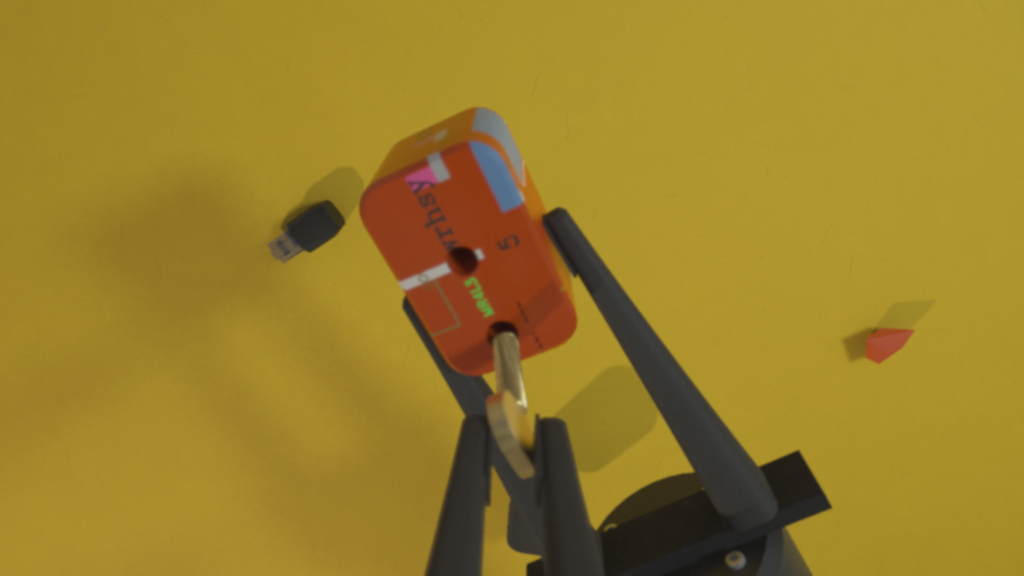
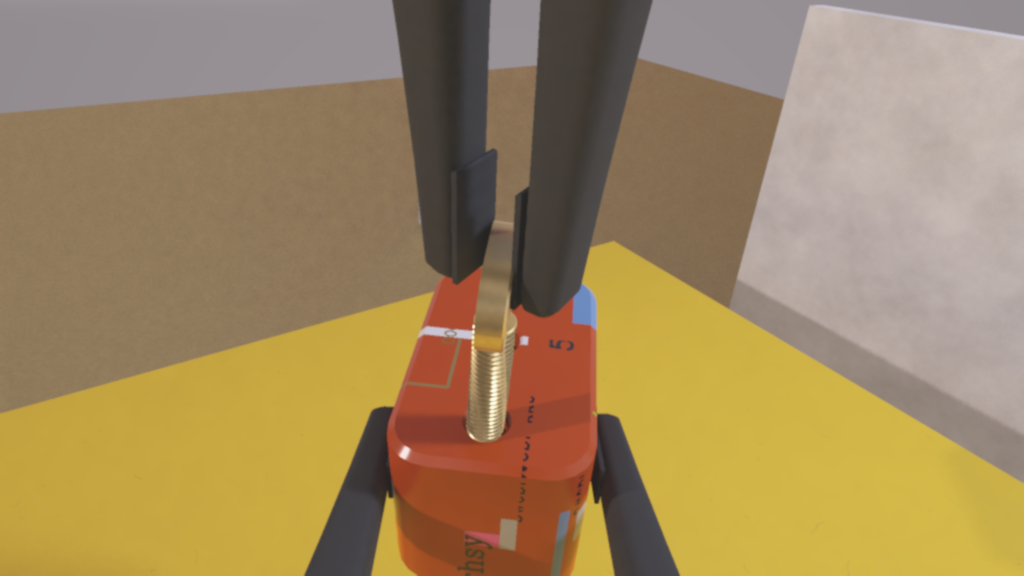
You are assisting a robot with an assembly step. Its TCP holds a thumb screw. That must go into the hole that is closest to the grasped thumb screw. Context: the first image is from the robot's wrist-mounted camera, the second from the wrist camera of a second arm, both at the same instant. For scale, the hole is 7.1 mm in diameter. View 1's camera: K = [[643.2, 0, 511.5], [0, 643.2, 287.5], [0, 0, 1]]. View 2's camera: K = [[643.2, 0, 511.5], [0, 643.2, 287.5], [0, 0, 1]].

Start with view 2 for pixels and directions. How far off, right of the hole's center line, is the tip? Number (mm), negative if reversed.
-0.3
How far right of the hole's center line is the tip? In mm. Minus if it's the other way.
-0.3
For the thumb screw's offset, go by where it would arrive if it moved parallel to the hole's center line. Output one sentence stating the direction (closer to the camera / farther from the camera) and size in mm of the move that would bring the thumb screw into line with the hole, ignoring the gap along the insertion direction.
Move it 2.0 mm farther from the camera.
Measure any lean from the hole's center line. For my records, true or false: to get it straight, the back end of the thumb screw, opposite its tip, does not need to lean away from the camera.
False
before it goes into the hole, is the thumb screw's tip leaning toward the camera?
no
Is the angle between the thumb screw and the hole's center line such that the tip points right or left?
Left
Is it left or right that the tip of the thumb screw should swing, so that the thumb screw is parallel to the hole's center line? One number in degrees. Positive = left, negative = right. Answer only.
-2
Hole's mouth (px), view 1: (501, 334)
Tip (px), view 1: (505, 342)
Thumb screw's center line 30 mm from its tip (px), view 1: (515, 434)
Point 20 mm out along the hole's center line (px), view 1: (499, 387)
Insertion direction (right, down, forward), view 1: [0.01, -0.47, 0.88]
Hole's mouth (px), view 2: (486, 420)
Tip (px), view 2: (484, 428)
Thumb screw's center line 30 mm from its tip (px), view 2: (498, 284)
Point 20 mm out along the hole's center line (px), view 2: (490, 323)
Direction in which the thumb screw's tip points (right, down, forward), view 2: [-0.09, 0.75, 0.66]
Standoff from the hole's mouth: 0.4 mm
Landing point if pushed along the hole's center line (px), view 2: (484, 429)
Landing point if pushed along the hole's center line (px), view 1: (505, 341)
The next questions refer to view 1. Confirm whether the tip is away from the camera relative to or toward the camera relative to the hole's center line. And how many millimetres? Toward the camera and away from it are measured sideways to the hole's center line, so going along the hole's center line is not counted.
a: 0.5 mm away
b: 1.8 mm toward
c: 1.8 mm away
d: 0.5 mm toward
c
